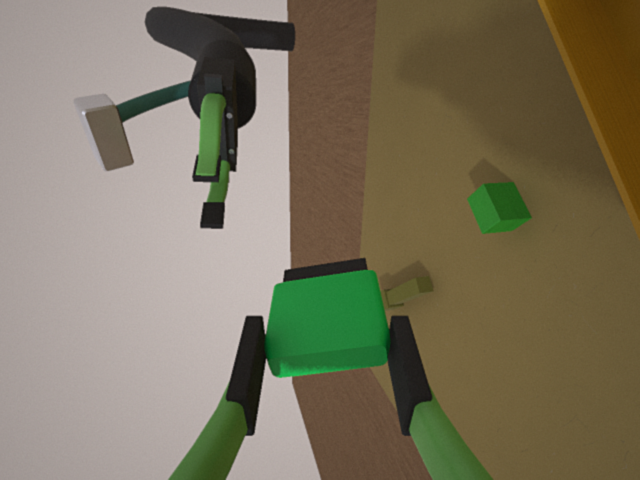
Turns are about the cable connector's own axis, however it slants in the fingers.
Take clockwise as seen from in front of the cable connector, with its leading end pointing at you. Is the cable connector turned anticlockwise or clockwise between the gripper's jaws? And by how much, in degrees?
10.7° clockwise

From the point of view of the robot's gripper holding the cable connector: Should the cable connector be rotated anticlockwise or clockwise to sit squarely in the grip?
Clockwise
